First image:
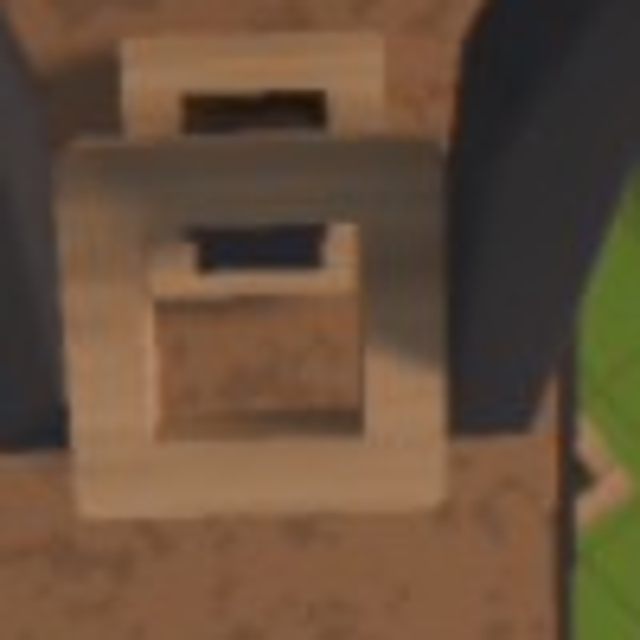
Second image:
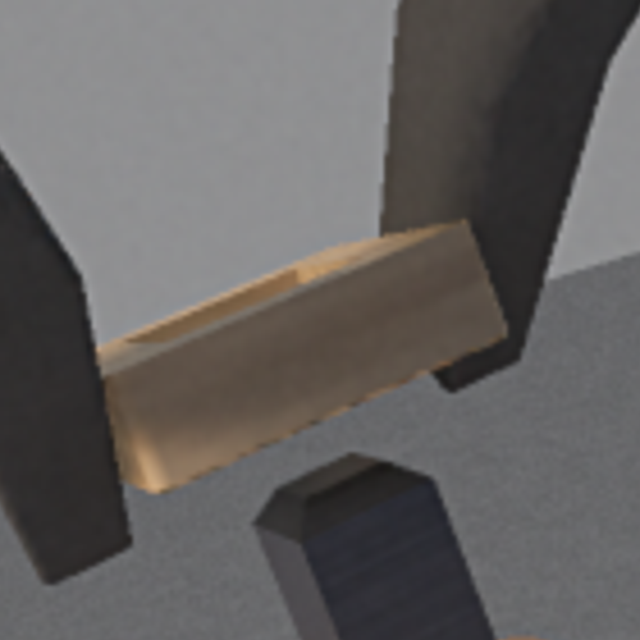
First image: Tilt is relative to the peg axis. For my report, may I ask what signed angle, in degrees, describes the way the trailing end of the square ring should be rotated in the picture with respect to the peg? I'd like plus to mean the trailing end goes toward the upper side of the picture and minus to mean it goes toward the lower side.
+2°
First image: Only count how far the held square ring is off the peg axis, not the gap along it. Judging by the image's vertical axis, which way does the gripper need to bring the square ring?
Up
